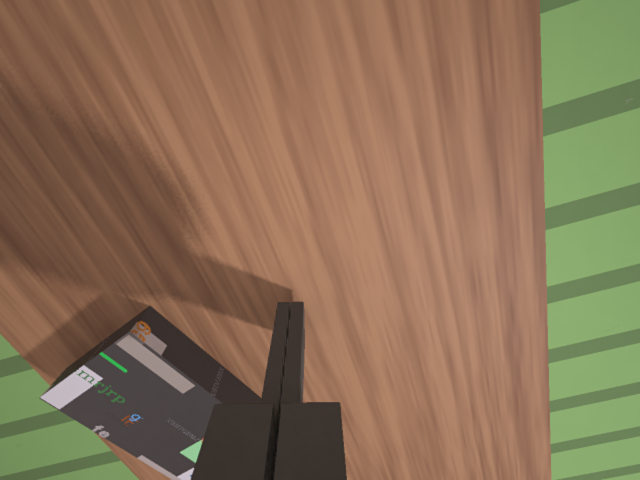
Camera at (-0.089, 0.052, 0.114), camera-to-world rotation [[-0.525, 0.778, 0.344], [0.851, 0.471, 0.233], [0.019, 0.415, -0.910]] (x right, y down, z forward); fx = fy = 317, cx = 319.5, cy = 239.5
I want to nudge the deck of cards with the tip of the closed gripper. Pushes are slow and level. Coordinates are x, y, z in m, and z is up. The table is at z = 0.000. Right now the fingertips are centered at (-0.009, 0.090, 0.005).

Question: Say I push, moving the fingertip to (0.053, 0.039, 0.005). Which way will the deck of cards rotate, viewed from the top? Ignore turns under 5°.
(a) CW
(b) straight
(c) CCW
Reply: c
